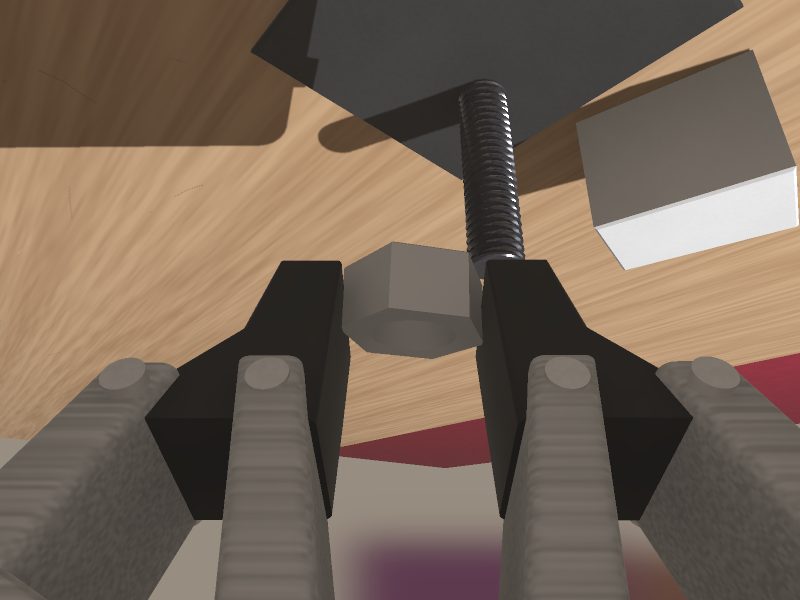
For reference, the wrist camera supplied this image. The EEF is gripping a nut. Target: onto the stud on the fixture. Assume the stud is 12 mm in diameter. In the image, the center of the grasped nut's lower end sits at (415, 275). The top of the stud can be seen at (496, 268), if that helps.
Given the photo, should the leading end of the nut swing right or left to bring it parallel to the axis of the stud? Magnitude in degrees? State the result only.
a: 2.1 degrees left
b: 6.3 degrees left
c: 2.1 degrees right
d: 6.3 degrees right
a

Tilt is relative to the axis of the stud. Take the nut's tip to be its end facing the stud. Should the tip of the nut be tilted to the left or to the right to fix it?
The tip should be tilted to the left.

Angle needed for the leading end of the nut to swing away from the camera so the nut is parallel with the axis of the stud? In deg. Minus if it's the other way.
-0.3

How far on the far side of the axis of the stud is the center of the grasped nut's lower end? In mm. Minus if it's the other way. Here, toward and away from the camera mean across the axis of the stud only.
-25

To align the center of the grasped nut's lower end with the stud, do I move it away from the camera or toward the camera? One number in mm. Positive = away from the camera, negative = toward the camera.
+25

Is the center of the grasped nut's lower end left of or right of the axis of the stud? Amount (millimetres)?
Left, 14 mm

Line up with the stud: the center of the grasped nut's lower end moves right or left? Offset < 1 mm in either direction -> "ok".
Right
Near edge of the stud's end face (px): (497, 255)
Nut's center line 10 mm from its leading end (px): (413, 335)
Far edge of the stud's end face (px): (495, 281)
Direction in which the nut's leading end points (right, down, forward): [0.04, -0.91, 0.41]
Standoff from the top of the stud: 13 mm
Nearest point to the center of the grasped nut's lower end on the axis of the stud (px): (501, 327)
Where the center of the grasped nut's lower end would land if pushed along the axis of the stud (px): (414, 206)
